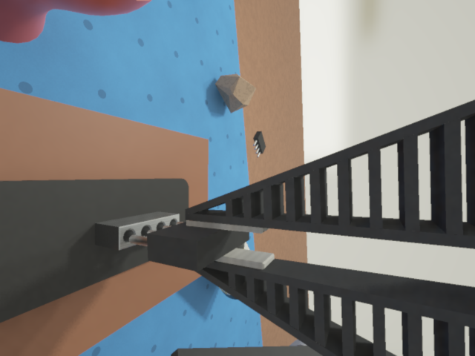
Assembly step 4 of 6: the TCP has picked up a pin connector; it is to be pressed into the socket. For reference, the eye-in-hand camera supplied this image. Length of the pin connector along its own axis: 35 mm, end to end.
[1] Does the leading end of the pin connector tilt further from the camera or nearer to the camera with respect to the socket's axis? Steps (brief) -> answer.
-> If it were straight, the pin connector would be seen about 46° from end-on
It's seen about 43° from end-on
Its back end leans 46 - 43 = 3° nearer to the camera, so its leading end points further from the camera
So: Further
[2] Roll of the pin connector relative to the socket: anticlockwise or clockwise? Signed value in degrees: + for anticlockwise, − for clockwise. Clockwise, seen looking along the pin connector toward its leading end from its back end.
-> 2
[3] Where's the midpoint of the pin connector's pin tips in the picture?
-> x=158, y=231
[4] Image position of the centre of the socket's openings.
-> x=154, y=229
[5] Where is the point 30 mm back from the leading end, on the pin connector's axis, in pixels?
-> x=217, y=238
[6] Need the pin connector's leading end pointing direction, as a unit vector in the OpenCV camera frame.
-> [-0.87, 0.02, 0.49]
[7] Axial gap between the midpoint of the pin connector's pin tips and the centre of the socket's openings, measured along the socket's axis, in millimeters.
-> 2.3 mm
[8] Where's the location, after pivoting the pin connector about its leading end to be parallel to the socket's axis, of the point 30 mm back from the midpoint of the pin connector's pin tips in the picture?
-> x=219, y=241
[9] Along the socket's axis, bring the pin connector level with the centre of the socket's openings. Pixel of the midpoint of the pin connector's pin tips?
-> x=153, y=230
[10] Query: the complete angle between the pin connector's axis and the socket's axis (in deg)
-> 4°
